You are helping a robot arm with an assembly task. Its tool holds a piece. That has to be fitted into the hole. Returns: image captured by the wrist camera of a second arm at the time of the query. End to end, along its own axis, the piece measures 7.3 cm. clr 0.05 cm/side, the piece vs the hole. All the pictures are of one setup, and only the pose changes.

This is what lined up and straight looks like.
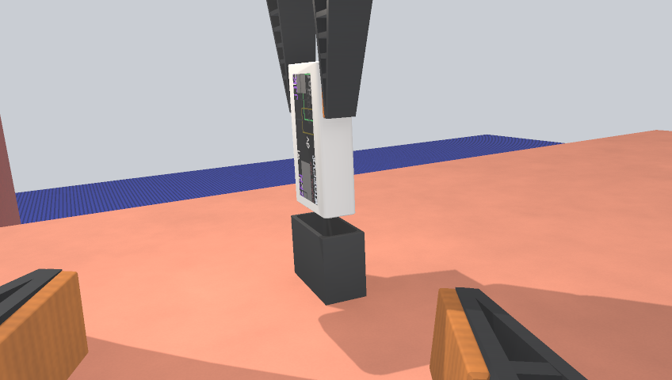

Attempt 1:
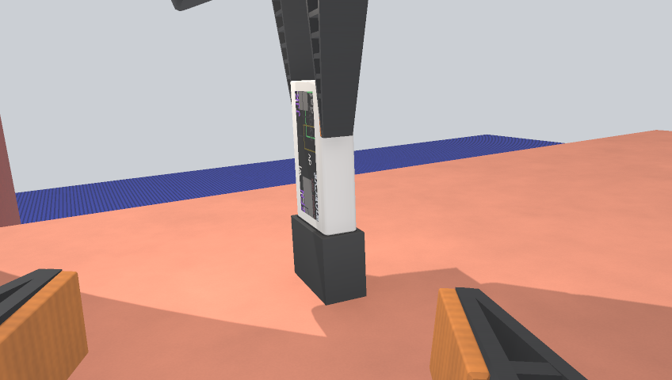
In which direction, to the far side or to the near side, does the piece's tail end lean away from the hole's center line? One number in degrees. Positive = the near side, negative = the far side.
0

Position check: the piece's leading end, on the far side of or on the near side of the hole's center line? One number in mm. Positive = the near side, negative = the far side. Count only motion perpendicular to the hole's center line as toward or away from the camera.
0.3

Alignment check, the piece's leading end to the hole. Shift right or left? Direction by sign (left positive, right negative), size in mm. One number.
0.1

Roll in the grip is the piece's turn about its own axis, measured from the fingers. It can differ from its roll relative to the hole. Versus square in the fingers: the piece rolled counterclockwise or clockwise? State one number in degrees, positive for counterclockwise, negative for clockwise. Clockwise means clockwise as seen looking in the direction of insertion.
6

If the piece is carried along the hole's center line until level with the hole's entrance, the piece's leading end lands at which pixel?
[325, 223]

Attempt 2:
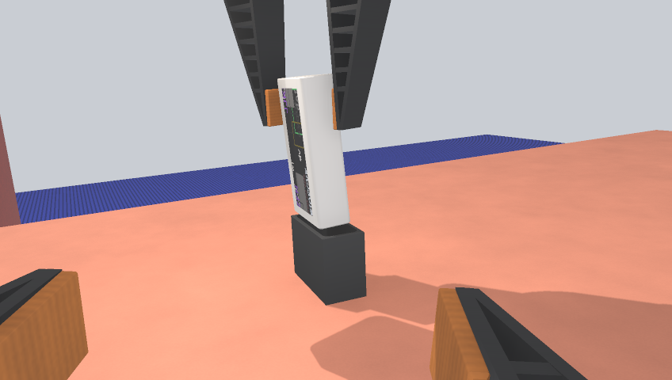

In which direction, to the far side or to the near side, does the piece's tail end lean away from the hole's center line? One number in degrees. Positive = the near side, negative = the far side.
1

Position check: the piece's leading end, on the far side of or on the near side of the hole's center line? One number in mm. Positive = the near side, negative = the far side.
-4.0

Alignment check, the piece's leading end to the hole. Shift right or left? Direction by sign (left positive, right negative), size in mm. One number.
-2.1

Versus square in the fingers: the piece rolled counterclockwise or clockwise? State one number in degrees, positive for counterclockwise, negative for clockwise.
-27

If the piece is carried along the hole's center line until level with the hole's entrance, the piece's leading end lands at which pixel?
[321, 220]

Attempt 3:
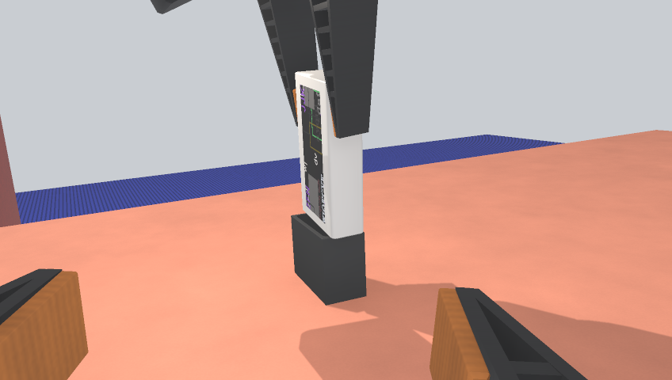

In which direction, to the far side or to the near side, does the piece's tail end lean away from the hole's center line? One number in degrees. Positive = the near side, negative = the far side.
7

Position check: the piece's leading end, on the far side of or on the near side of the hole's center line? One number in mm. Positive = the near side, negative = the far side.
6.2

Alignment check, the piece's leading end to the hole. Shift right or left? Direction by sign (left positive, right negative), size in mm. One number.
3.3

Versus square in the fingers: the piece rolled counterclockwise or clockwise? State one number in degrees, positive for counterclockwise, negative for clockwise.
0

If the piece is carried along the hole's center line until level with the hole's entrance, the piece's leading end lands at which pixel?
[331, 225]

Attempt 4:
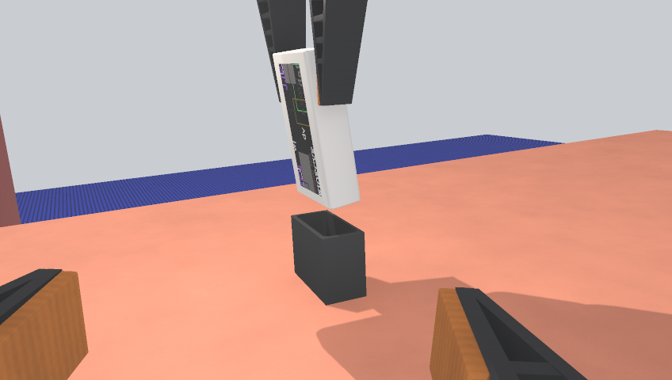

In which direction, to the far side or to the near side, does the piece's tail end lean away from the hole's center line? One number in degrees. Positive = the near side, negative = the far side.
5

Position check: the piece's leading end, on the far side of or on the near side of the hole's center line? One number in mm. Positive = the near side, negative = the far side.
2.6

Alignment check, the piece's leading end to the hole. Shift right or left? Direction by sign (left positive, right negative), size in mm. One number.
1.9

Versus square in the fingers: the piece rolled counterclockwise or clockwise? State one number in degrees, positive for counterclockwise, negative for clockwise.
0

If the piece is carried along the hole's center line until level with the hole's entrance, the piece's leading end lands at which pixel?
[328, 224]

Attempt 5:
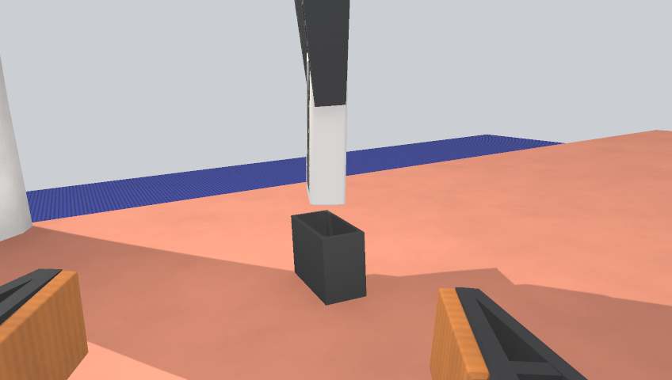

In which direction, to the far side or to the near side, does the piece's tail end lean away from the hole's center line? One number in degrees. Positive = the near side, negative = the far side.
-1

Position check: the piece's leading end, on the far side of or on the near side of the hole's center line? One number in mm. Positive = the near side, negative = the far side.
0.0

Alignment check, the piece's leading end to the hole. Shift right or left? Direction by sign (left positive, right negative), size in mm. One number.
0.3

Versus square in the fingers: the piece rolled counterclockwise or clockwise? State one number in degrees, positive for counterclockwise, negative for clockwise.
0

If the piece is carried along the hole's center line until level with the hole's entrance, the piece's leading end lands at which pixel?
[325, 222]

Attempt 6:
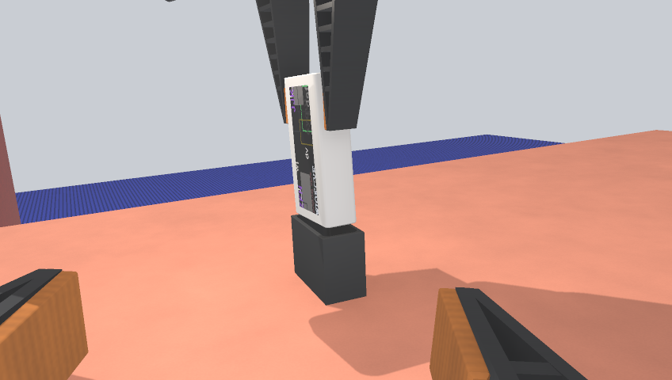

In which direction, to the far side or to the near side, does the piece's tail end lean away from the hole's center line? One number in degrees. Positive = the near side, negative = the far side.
-2

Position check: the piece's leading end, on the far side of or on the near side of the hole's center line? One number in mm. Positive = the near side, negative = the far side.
-0.2

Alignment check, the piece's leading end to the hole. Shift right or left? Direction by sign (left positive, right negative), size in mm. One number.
-0.1

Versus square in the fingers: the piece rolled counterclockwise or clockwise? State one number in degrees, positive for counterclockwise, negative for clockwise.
-3

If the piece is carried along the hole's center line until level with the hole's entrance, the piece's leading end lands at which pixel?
[324, 222]

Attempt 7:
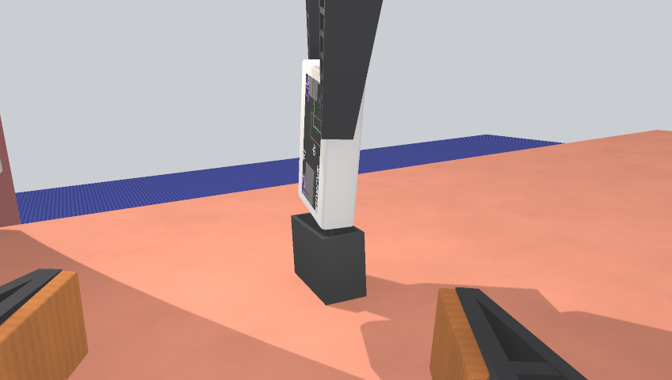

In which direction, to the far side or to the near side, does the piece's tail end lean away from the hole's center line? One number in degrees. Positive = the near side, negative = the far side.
12

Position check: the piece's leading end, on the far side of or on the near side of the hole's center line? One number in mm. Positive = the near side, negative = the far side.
0.3

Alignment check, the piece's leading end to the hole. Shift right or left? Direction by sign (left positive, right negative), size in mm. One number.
0.0

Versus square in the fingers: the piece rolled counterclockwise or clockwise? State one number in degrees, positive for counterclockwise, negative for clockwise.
12

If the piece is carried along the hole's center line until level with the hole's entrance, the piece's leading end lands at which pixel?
[325, 222]
